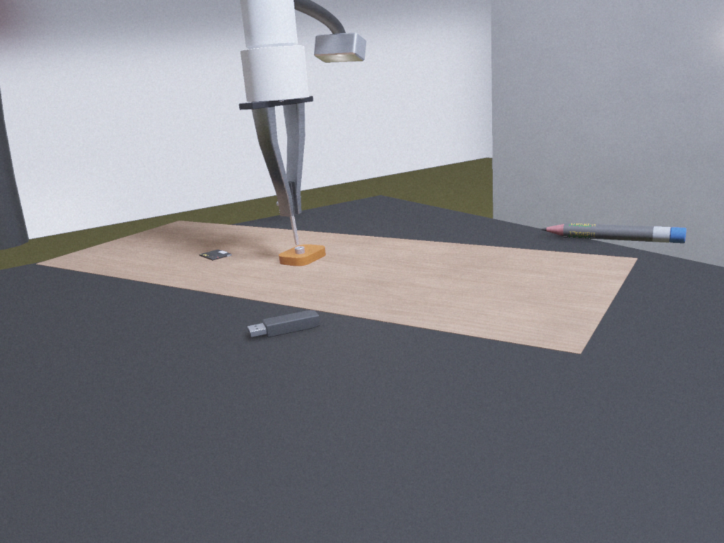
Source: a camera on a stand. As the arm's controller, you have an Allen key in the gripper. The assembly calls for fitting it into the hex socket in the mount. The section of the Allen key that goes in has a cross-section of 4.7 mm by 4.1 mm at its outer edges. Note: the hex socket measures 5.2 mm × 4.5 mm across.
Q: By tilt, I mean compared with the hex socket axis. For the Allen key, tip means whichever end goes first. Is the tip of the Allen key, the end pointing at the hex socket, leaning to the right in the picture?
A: Yes
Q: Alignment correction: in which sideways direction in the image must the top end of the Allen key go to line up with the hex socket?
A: Right
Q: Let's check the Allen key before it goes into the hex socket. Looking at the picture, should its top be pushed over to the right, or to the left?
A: Right
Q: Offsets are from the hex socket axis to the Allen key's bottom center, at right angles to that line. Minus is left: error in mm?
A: -1.9 mm
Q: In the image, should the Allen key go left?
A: No
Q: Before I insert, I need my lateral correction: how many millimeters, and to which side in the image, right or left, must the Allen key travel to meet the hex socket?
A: 1.9 mm, right
